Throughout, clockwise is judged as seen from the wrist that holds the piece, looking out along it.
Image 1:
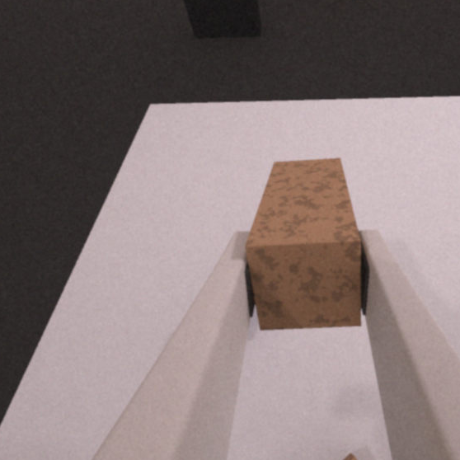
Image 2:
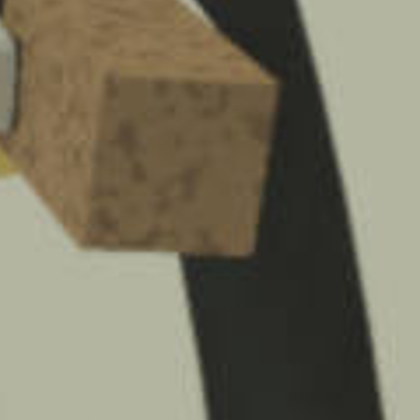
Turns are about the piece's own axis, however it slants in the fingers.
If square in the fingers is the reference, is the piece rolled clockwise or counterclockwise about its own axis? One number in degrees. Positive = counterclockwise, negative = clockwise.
4
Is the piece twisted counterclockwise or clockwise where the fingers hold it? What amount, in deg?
counterclockwise, 4 deg
